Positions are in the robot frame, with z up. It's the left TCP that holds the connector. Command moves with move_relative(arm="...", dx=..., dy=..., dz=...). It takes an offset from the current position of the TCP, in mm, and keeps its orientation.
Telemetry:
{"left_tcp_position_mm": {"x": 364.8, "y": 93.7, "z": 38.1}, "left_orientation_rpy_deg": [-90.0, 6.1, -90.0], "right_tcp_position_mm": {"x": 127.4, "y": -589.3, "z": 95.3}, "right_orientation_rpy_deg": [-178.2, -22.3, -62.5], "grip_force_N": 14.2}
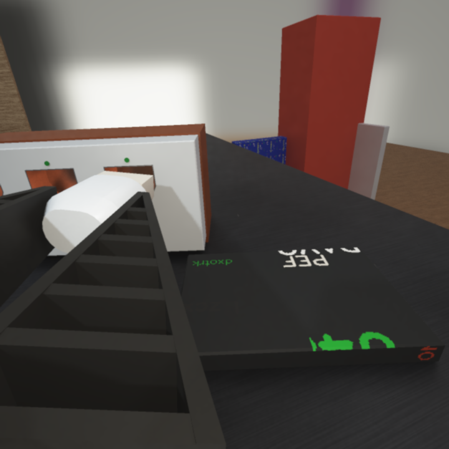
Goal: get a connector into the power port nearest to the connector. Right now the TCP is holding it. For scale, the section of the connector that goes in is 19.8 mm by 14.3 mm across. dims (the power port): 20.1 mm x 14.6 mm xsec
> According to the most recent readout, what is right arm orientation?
[-178.2, -22.3, -62.5]
